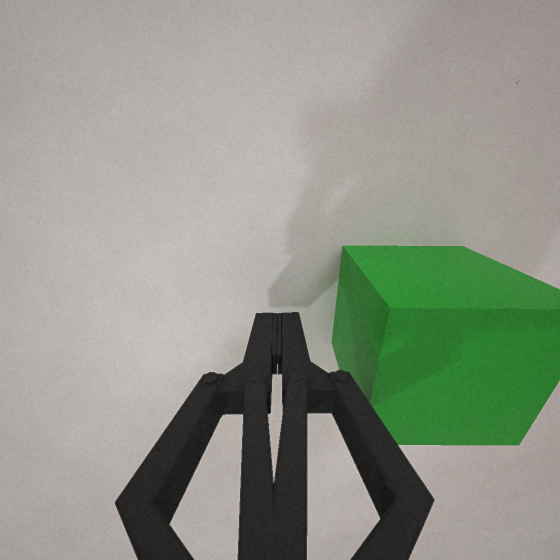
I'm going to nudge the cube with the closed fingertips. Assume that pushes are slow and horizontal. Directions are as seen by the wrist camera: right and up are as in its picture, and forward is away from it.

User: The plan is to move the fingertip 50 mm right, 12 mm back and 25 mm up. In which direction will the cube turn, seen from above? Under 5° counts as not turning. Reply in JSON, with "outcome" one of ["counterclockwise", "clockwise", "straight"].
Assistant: {"outcome": "clockwise"}
